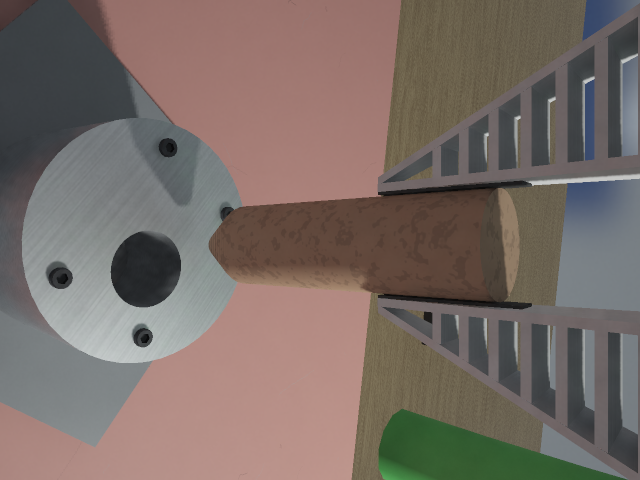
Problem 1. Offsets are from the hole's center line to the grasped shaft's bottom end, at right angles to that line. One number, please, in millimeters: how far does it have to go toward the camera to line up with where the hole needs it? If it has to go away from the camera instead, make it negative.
+14.8 mm
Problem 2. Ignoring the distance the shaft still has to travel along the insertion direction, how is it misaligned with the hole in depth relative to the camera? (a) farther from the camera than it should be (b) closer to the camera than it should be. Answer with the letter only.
a
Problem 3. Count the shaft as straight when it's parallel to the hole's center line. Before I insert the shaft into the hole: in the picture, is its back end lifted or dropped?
Lifted
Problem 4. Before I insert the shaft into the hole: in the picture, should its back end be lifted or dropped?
Dropped
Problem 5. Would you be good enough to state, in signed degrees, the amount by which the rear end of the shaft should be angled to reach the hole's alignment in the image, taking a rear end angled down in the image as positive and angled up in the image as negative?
+4°
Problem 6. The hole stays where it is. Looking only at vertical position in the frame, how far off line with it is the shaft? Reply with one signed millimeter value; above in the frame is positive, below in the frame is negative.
+10.4 mm
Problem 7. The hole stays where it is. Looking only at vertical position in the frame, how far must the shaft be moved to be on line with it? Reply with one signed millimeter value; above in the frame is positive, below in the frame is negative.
-10.4 mm
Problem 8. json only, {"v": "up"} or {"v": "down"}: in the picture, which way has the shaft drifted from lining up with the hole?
{"v": "up"}
